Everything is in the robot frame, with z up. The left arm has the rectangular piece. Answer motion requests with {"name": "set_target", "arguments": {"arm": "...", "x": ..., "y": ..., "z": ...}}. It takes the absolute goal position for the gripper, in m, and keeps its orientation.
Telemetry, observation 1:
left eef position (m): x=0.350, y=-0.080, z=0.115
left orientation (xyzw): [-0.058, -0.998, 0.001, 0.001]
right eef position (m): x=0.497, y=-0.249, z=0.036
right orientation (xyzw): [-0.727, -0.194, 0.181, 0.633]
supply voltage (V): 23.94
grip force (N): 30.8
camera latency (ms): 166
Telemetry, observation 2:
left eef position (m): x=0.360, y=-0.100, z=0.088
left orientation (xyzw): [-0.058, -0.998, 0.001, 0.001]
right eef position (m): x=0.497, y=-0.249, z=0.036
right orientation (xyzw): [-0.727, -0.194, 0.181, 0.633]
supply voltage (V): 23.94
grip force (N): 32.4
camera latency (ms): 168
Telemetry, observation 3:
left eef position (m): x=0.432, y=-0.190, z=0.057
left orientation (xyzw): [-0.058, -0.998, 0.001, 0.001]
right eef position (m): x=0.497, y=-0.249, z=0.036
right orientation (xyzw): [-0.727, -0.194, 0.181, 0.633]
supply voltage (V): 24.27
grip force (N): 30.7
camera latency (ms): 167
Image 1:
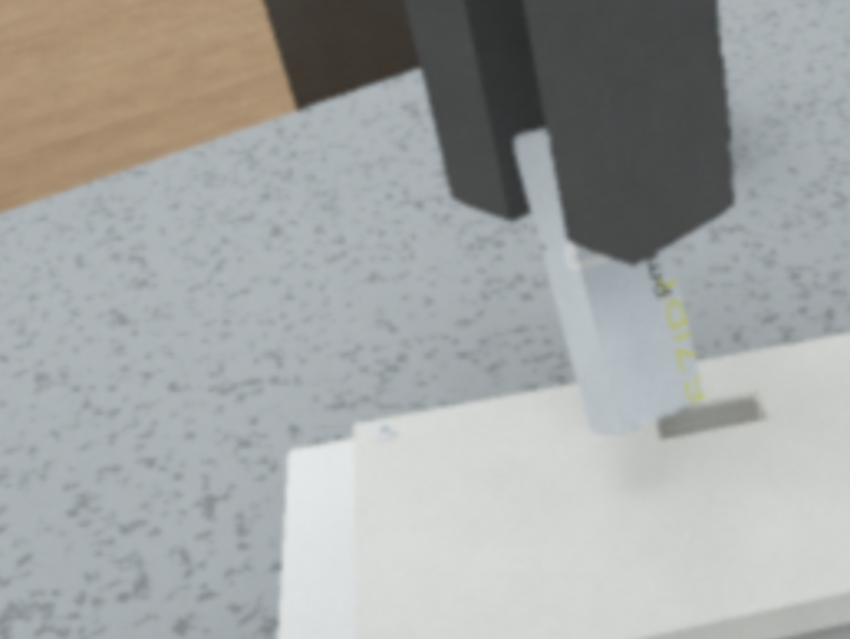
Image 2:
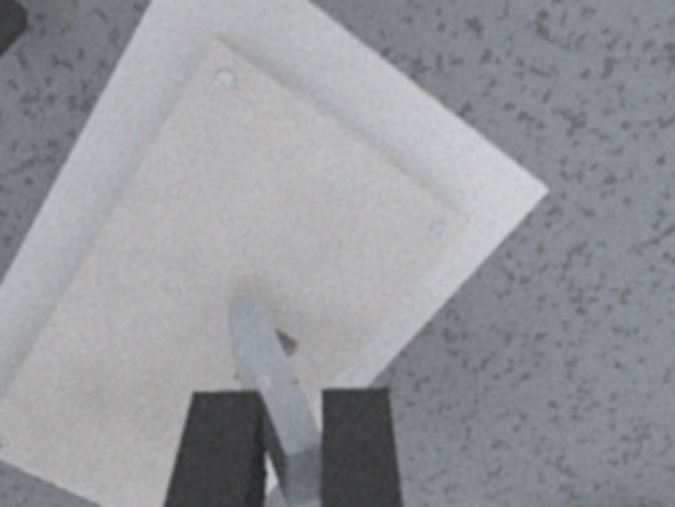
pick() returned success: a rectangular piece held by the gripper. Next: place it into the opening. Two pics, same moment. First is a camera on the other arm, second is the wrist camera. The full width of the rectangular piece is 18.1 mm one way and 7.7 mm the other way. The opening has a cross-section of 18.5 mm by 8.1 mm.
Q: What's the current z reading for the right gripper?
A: 0.036
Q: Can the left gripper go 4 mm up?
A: {"name": "set_target", "arguments": {"arm": "left", "x": 0.432, "y": -0.190, "z": 0.061}}
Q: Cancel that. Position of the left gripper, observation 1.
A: x=0.350, y=-0.080, z=0.115
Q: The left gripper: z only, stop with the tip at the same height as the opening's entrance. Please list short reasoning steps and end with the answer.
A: Now at x=0.432, y=-0.190, z=0.057
Move by x=0.000, y=0.000, z=-0.011
x: 0.432 + 0.000 = 0.432
y: -0.190 + 0.000 = -0.190
z: 0.057 - 0.011 = 0.046
So: {"name": "set_target", "arguments": {"arm": "left", "x": 0.432, "y": -0.190, "z": 0.046}}
